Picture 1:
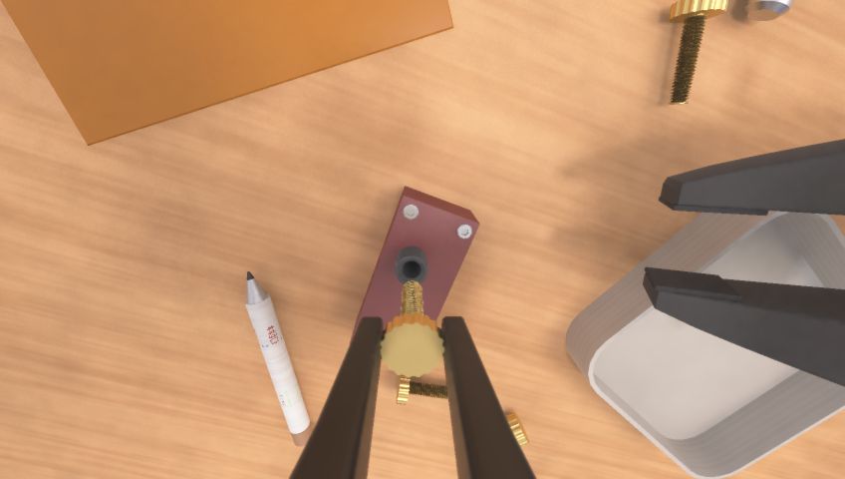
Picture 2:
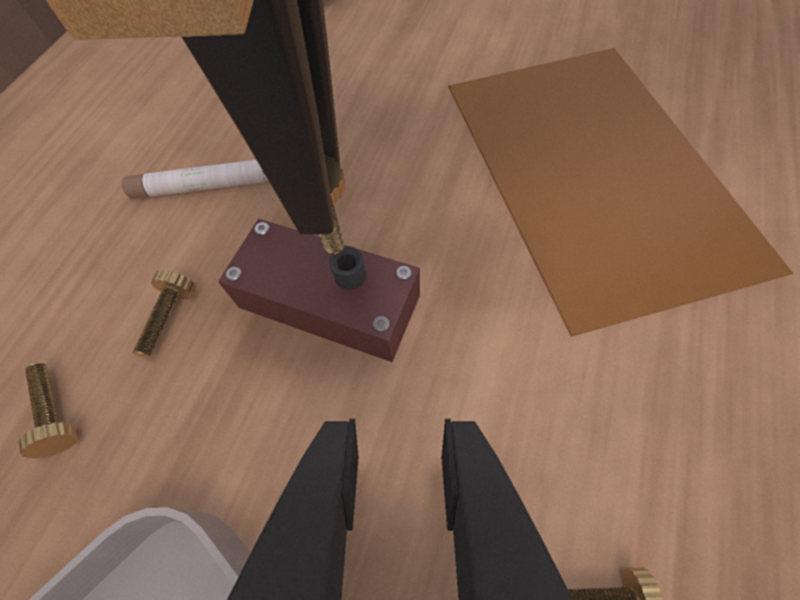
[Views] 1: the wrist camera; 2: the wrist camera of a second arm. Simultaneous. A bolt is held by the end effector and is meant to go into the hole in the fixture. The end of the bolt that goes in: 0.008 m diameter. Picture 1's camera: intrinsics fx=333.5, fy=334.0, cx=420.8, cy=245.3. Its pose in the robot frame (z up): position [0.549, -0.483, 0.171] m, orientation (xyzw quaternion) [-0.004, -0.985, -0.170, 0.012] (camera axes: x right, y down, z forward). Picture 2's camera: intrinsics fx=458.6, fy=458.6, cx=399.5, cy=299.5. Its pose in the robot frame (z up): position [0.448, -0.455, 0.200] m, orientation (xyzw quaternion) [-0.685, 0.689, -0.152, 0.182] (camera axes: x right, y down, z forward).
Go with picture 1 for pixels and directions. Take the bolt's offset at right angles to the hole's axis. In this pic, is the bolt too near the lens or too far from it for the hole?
Too far
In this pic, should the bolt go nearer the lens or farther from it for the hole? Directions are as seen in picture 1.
Nearer
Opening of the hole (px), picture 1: [411, 271]
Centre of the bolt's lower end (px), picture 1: [412, 289]
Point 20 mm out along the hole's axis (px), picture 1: [411, 292]
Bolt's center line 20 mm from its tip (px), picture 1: [412, 315]
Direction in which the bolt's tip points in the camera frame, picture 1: [-0.03, -0.33, 0.94]
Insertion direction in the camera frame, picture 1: [-0.03, -0.33, 0.94]
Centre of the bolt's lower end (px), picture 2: [334, 245]
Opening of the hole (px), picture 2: [346, 260]
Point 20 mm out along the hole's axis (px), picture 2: [338, 231]
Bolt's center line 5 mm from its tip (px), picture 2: [332, 238]
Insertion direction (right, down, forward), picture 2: [0.04, 0.46, 0.89]
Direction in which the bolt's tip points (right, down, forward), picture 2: [0.04, 0.46, 0.89]
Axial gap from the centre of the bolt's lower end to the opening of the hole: 11.0 mm
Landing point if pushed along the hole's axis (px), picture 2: [338, 260]
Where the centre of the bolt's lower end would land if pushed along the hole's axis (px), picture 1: [412, 277]
